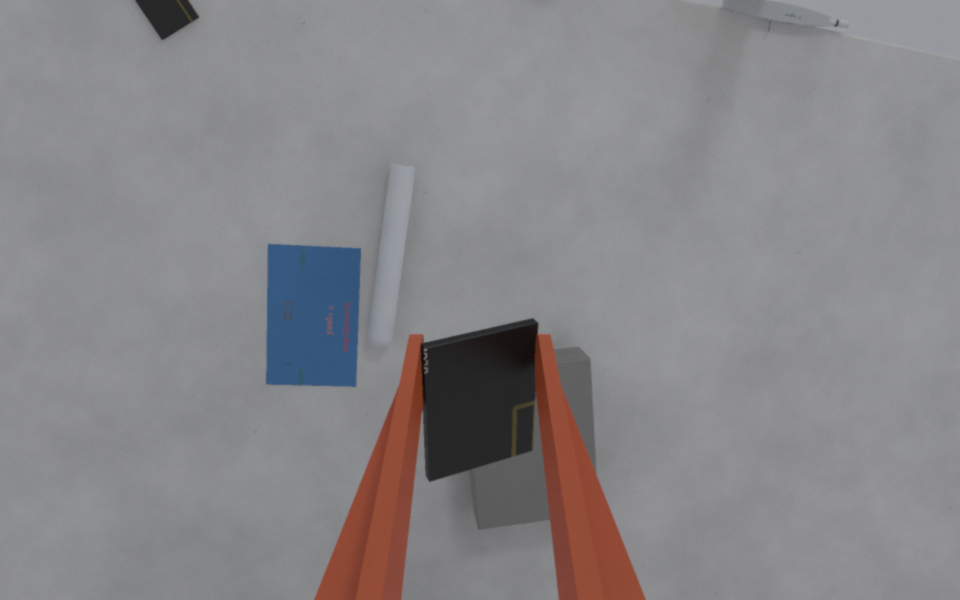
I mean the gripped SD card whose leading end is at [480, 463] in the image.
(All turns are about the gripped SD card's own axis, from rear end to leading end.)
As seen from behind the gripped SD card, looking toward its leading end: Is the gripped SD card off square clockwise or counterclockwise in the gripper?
Counterclockwise

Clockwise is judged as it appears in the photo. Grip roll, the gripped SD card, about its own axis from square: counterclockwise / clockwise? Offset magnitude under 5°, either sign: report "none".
Counterclockwise
